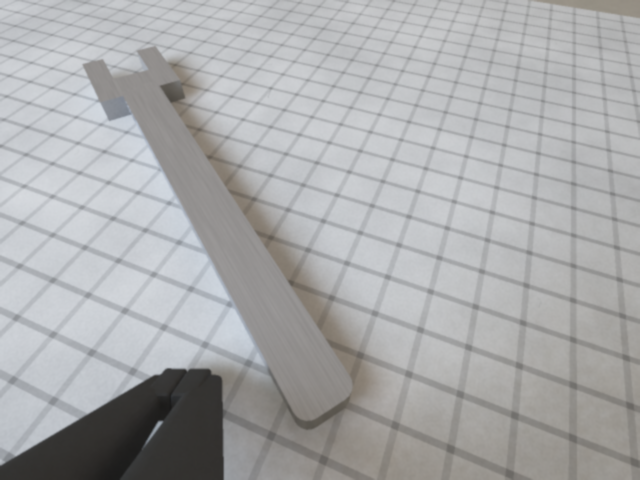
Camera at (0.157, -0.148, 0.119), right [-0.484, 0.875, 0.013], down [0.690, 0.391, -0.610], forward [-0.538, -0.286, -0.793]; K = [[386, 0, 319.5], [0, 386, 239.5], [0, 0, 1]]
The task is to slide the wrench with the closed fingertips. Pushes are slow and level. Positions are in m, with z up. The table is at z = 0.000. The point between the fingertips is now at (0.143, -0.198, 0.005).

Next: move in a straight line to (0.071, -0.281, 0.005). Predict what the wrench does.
It slides along with almost no turn.

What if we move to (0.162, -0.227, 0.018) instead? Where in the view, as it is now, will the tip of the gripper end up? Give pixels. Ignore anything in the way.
(38, 372)
